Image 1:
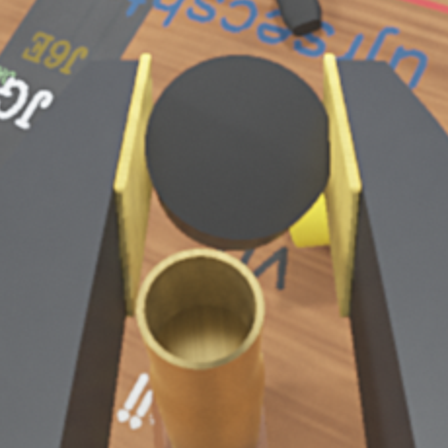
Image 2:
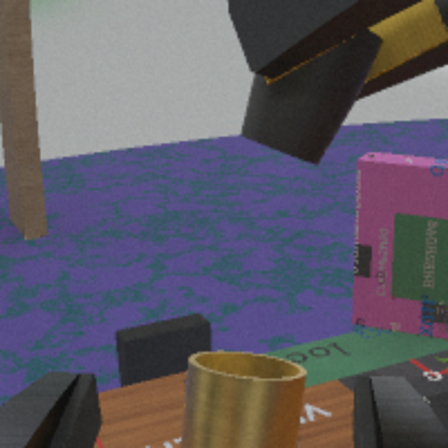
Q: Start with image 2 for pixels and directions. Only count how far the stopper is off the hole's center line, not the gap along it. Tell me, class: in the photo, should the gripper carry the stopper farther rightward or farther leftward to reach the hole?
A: It should carry it farther leftward.
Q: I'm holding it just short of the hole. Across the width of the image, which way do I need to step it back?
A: To the left.
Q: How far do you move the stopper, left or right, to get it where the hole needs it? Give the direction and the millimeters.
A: 1.0 mm left
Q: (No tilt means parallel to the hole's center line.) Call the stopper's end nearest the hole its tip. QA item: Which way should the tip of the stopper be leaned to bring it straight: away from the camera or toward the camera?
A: The tip should be leaned 5.1° toward the camera.
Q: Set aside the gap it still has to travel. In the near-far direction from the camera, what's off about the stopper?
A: It's too far from the camera.
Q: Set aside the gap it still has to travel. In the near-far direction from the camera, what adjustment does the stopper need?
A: Move it nearer the camera.
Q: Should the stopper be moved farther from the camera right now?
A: No
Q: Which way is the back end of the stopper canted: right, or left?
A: It's canted right.
